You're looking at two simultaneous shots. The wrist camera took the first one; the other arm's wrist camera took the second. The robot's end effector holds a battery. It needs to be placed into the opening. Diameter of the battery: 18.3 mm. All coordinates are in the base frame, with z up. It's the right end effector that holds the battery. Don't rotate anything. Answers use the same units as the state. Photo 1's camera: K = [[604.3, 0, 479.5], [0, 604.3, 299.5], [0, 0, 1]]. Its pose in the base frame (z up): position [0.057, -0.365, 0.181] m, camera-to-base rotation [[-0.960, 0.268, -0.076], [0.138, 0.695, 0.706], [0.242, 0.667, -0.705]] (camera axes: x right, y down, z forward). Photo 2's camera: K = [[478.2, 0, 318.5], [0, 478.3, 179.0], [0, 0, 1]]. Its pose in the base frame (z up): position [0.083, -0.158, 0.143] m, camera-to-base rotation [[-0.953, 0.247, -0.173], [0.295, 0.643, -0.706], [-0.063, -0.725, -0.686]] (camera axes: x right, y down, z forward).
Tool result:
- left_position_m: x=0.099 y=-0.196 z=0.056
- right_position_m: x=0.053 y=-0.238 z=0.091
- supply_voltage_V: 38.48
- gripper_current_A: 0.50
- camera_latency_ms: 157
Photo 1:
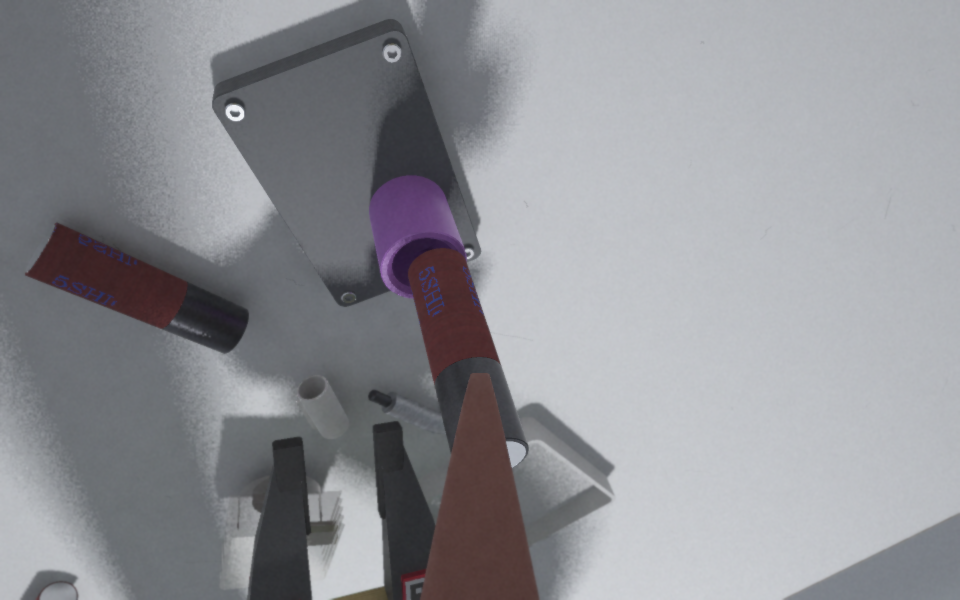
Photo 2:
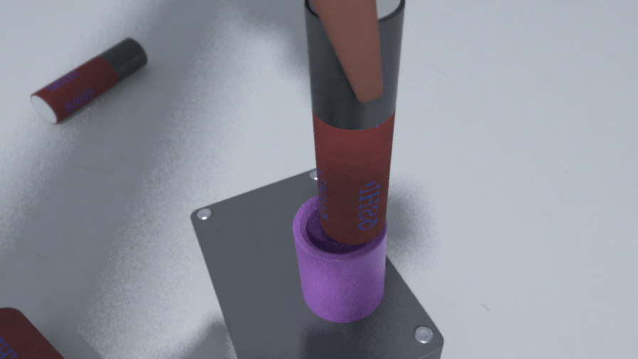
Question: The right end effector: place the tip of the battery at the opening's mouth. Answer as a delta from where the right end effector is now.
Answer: x=0.004 y=-0.001 z=-0.002
